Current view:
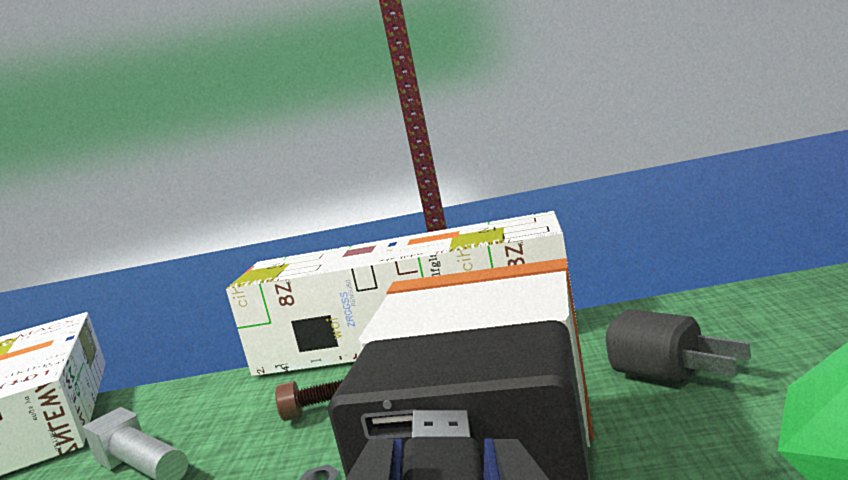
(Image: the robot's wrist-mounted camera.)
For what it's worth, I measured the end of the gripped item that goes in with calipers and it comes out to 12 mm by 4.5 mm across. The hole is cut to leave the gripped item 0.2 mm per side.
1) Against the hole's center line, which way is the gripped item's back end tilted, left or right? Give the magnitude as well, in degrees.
Right, 9.9°
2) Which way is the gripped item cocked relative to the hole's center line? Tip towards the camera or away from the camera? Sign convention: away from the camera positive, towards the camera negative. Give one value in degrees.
3.9
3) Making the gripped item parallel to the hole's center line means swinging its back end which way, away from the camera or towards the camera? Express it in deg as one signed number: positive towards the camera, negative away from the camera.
-3.9
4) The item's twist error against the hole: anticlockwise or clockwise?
The twist error is clockwise.
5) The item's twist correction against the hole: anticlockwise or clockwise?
The twist correction is anticlockwise.
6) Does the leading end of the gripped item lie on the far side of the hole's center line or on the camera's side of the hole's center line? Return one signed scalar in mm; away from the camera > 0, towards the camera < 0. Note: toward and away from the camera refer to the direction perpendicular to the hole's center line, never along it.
-7
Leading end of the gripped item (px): x=440, y=418
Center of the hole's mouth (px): x=392, y=424
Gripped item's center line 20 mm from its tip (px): x=442, y=475
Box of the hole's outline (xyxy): [364, 412, 421, 436]
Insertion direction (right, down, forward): [0.18, -0.28, 0.94]
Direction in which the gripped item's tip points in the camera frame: [0.00, -0.27, 0.96]
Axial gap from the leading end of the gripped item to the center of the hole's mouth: 1 mm
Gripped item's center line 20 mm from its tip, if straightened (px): x=423, y=475
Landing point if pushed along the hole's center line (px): x=440, y=415
